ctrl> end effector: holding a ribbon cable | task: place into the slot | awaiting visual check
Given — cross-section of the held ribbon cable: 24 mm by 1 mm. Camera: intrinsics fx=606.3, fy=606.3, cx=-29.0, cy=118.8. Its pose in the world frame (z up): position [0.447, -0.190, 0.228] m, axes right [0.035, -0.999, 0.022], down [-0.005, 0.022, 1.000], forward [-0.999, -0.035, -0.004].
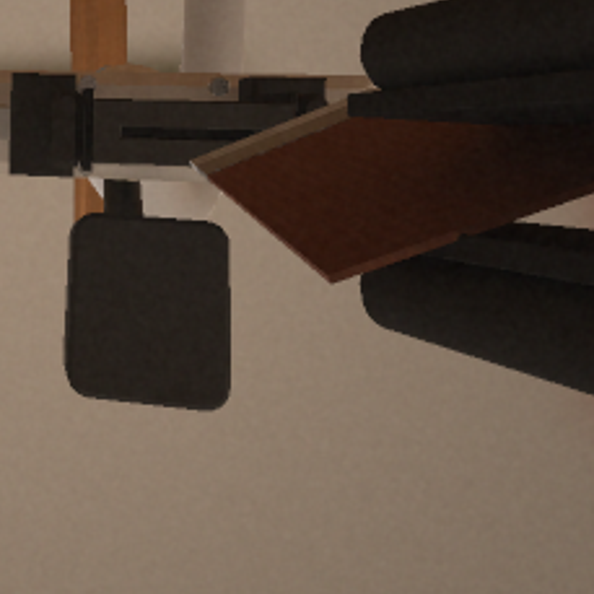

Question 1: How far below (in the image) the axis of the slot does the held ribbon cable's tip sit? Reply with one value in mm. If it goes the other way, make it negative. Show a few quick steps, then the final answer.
Leading end at (279, 128), slot at (191, 133)
Gap along the axis ≈ 30.0 mm
Pushed straight in, it lands at (221, 124)
Its miss has a component of 9.3 px toward the top of the picture
Scale that way ≈ 5.54 px/mm
Offset = 9.3 / 5.54 = 1.7 mm
So: -1.7

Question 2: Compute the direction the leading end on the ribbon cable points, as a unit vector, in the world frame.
[-0.98, -0.20, -0.09]

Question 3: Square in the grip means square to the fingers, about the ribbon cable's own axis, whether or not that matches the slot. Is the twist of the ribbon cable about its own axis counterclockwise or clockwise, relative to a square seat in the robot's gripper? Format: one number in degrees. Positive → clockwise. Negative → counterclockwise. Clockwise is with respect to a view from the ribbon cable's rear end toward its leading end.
-25

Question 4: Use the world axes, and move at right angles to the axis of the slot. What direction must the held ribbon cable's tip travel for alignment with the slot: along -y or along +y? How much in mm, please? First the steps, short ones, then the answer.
Move right ≈ -5.2 mm, along [0.19, -0.98, 0.02]
Move toward the bottom of the picture ≈ 1.7 mm, along [-0.02, 0.02, 1.00]
y: -5.2 × -0.98 + 1.7 × 0.02 = 5.1 mm
So: 5.1 mm +y

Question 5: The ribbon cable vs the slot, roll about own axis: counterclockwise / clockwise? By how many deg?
25° counterclockwise

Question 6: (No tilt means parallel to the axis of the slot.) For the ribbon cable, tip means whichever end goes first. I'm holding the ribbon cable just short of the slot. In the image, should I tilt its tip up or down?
Down

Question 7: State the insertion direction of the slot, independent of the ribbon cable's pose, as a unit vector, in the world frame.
[-0.98, -0.19, -0.01]

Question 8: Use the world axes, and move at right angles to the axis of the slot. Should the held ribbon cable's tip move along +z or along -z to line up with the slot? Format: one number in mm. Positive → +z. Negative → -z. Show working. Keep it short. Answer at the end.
Move right ≈ -5.2 mm, along [0.19, -0.98, 0.02]
Move toward the bottom of the picture ≈ 1.7 mm, along [-0.02, 0.02, 1.00]
z: -5.2 × 0.02 + 1.7 × 1.0 = 1.6 mm
So: 1.6

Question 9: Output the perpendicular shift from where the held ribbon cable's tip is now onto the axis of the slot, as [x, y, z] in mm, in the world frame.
[-1.0, 5.1, 1.5]
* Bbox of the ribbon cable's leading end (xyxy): [189, 87, 374, 167]
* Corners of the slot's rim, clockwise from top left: (121, 126), (264, 130), (264, 141), (121, 136)
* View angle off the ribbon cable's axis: 19°
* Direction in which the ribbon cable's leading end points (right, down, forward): [0.16, -0.09, 0.98]
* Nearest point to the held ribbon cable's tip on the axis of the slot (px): (237, 141)
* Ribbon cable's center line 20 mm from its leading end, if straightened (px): (349, 134)
